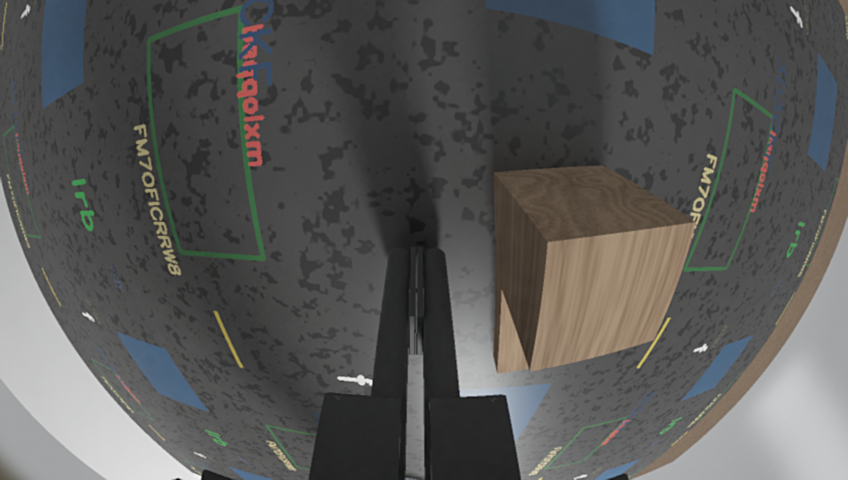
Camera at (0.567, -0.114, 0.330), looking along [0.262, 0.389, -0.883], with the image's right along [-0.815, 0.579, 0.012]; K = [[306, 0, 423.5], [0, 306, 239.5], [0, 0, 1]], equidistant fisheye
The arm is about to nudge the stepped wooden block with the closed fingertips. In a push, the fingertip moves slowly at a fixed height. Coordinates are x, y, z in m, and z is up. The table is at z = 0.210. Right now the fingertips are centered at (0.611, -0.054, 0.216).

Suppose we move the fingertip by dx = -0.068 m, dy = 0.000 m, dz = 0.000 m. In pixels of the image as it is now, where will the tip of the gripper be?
(551, 183)

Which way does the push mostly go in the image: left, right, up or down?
right

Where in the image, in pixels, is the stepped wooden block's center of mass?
(568, 273)

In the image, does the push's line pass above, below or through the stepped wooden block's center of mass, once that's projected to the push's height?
Above it

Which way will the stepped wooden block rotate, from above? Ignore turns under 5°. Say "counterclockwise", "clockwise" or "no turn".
clockwise

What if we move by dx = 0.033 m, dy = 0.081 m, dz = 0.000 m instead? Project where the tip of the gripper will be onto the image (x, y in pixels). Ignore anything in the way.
(452, 381)
